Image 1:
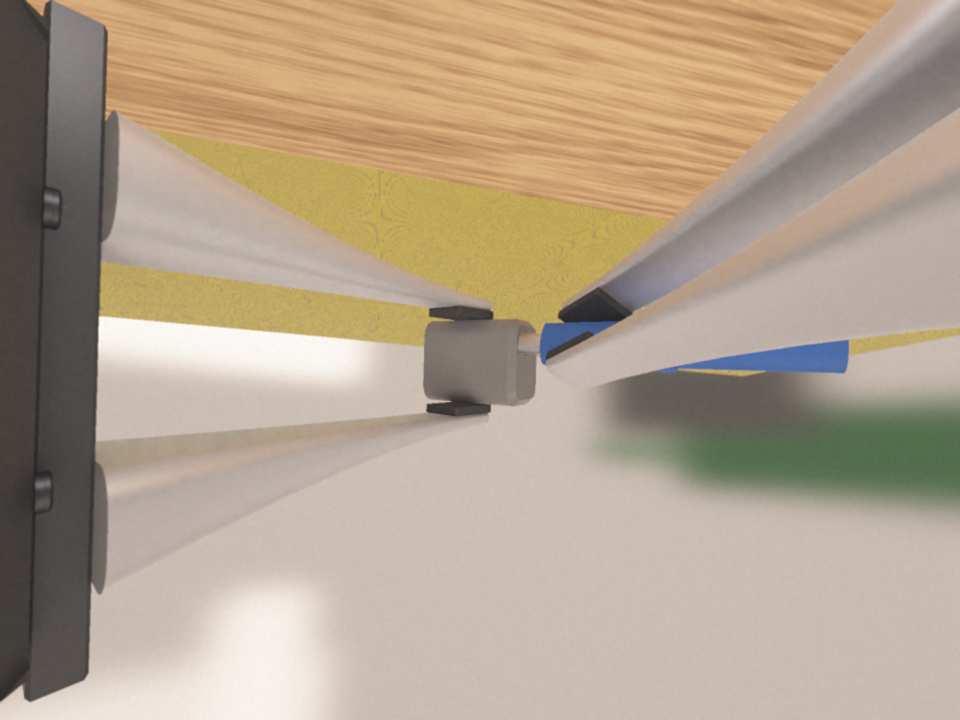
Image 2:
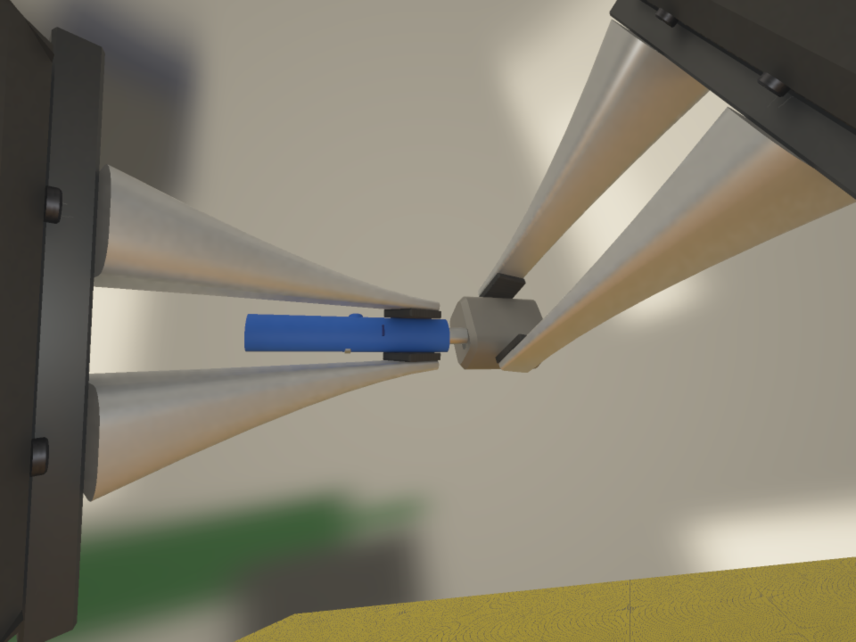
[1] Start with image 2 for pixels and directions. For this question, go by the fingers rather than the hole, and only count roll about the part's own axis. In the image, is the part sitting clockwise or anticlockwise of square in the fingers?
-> anticlockwise
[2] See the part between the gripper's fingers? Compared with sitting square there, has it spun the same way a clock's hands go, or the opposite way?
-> It has spun the opposite way to a clock's hands, by 20°.
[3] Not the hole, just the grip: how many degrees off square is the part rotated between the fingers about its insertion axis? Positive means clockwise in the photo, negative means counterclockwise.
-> -20°
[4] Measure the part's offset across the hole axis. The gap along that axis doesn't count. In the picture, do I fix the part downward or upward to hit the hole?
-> Fix it downward in the picture.
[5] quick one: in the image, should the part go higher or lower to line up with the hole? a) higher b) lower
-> b
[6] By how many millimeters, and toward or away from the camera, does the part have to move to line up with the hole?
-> 3.0 mm away from the camera.
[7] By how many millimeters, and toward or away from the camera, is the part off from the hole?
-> 3.0 mm toward the camera.
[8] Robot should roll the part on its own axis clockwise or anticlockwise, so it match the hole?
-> anticlockwise
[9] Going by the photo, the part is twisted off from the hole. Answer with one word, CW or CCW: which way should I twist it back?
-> CCW
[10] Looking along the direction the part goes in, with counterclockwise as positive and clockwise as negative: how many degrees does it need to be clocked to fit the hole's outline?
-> 16°
